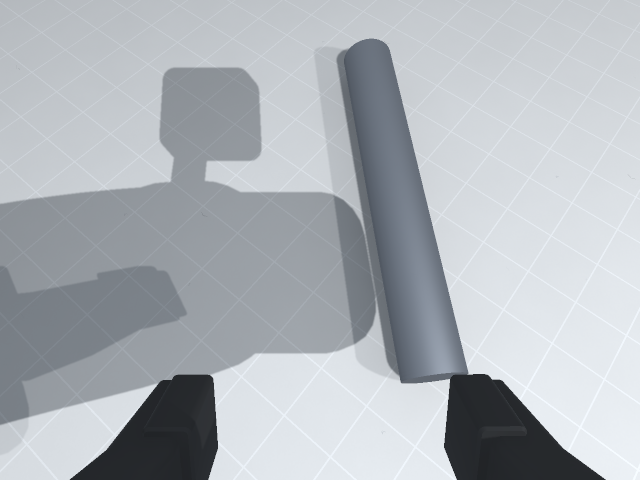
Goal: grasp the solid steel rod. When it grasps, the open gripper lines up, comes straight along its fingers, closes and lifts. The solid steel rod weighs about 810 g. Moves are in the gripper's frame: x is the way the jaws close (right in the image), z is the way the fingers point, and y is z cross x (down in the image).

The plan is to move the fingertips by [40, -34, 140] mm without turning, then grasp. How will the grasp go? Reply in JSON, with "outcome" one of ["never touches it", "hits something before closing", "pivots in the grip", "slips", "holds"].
{"outcome": "holds"}

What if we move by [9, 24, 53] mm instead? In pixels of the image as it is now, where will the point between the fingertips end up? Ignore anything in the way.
[351, 373]

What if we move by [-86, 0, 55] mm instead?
[66, 306]

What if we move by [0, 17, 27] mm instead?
[327, 400]
